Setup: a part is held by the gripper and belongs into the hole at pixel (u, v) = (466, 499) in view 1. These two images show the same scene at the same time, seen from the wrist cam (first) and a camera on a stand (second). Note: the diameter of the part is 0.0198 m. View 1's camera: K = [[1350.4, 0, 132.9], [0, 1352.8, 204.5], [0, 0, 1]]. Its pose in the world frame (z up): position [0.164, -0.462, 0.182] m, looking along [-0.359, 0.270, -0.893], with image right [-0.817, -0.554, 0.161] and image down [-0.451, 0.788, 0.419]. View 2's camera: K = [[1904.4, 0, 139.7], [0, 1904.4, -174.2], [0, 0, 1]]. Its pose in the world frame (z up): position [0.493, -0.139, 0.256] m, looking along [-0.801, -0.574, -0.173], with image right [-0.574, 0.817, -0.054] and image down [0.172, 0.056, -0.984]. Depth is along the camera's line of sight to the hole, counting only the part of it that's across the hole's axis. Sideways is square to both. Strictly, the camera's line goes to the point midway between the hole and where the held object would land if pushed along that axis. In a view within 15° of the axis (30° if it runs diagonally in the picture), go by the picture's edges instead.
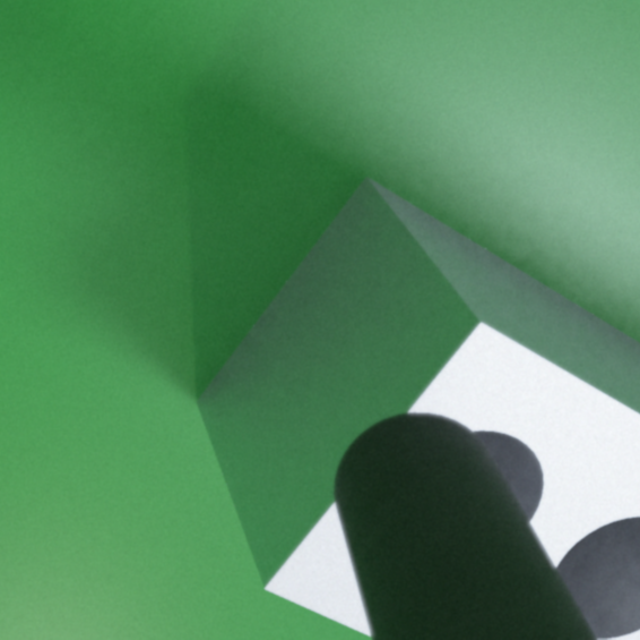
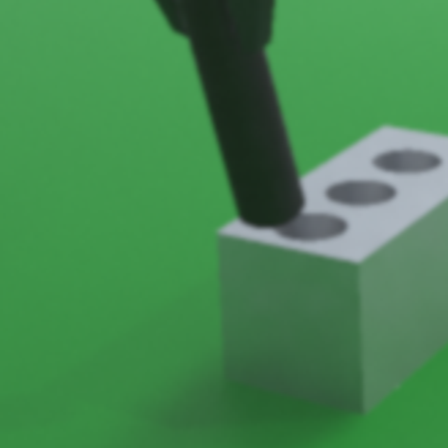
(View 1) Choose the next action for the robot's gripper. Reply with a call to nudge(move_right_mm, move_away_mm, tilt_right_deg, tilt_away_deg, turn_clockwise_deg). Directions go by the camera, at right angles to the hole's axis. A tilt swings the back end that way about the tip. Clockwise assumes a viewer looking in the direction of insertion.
nudge(4.6, 15.2, 3, 15, 0)
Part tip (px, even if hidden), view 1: (413, 481)
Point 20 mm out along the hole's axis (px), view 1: (529, 602)
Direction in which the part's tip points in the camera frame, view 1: [0.02, -0.24, 0.97]
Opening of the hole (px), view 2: (310, 226)
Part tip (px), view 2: (273, 213)
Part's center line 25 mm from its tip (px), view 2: (252, 137)
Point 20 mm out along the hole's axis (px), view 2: (307, 160)
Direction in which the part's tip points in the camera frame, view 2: [0.25, 0.91, 0.34]
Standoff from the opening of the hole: 9 mm
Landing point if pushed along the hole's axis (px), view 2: (274, 244)
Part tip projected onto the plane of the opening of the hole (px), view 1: (388, 438)
